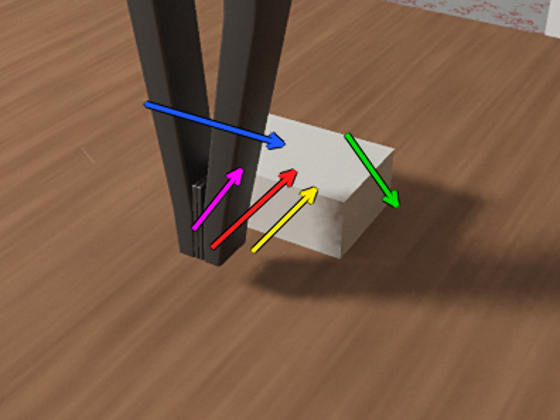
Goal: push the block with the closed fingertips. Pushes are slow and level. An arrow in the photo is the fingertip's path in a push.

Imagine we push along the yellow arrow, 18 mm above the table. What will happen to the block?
It slides, and turns counterclockwise by about 15° (seen from above).
